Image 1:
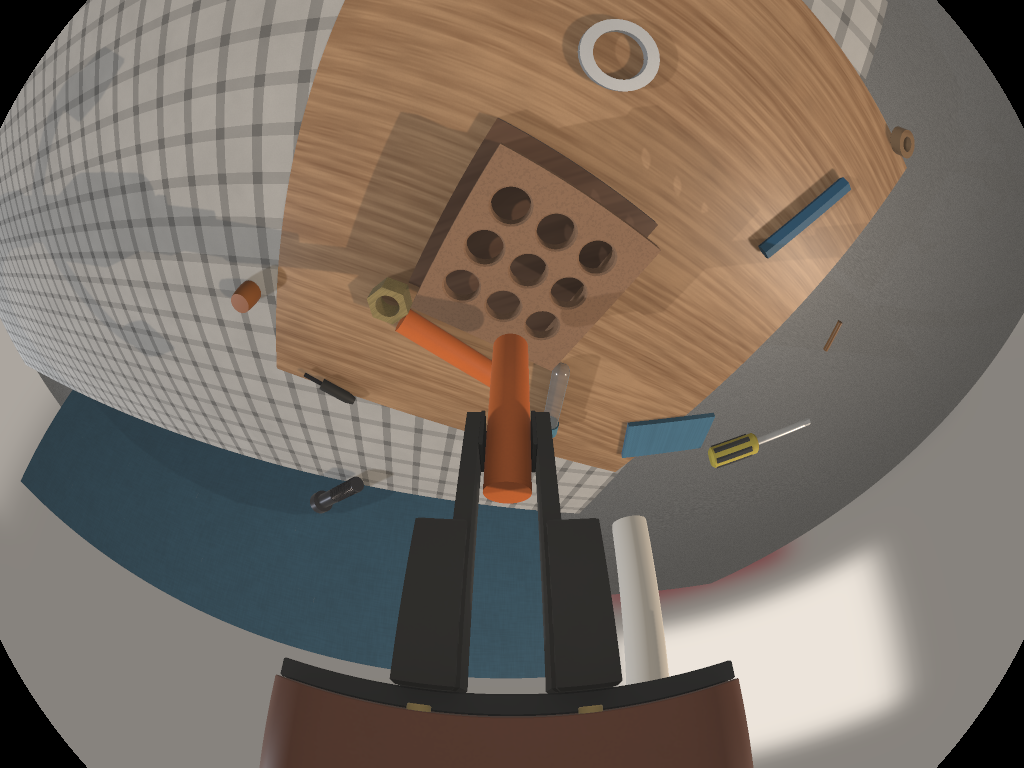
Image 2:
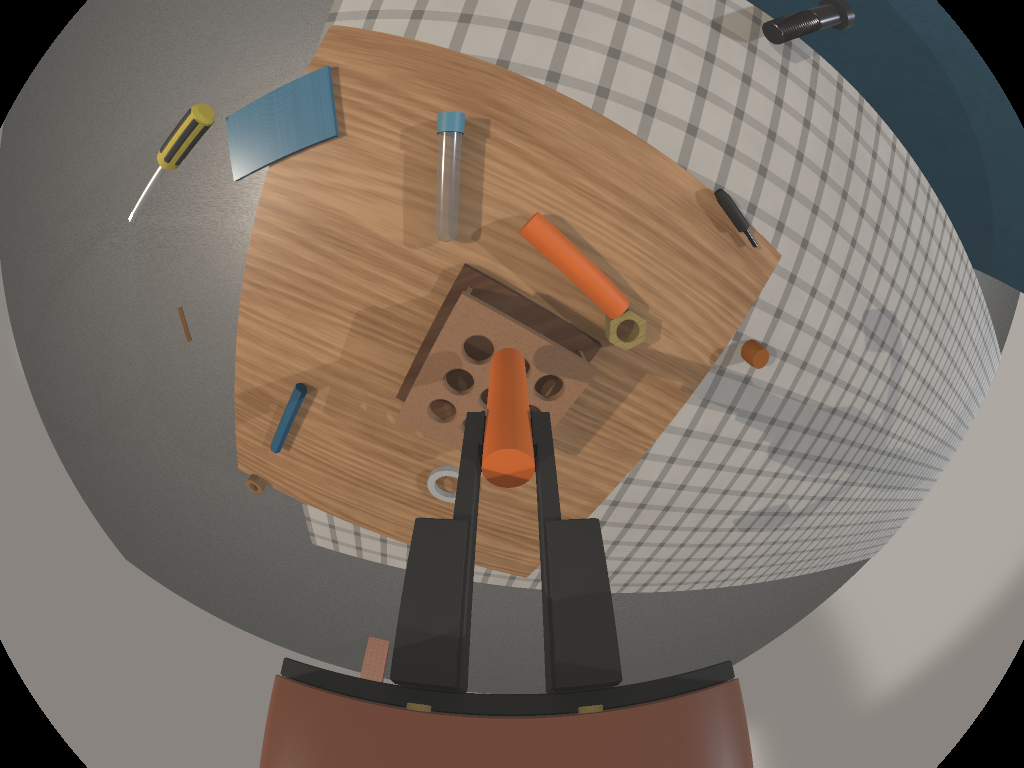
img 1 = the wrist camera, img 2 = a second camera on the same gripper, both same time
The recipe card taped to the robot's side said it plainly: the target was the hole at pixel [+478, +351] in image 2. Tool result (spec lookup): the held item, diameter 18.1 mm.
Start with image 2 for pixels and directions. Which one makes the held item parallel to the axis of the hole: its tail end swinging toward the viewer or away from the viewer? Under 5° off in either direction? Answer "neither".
neither
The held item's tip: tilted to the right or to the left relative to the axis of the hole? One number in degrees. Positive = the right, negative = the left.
0
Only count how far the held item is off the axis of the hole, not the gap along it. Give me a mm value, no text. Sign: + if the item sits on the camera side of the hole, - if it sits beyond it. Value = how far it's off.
2.8
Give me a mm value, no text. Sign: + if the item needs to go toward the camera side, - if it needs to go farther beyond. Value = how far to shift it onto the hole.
-2.8
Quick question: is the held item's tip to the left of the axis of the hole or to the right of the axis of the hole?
Right
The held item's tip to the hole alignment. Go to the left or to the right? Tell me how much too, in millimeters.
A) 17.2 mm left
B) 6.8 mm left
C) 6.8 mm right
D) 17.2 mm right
A
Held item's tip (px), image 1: (510, 347)
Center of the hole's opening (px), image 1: (542, 325)
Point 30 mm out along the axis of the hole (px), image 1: (545, 361)
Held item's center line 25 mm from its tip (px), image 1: (509, 381)
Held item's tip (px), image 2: (507, 363)
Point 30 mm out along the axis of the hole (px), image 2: (473, 375)
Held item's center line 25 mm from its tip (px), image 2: (507, 386)
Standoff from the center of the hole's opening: 18.0 mm
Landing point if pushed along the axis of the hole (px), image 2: (508, 349)
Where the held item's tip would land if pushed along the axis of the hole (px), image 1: (510, 326)
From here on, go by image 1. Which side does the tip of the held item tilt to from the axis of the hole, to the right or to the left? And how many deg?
Right, 1°
